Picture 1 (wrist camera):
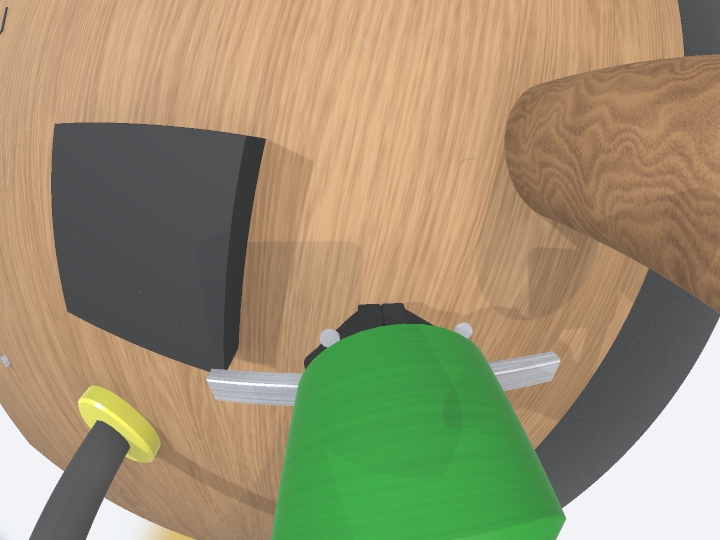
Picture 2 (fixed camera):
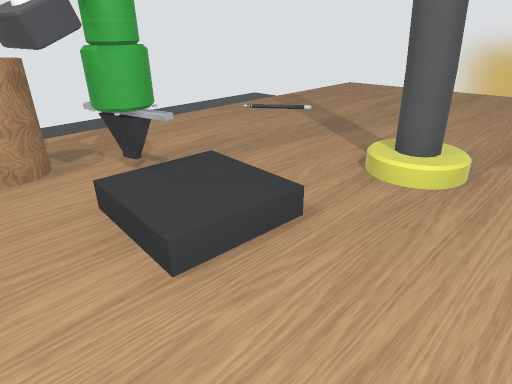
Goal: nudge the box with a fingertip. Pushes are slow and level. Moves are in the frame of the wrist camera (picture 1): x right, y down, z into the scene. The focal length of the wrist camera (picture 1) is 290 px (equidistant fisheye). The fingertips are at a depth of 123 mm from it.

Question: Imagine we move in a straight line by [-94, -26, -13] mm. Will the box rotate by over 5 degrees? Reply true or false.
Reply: false
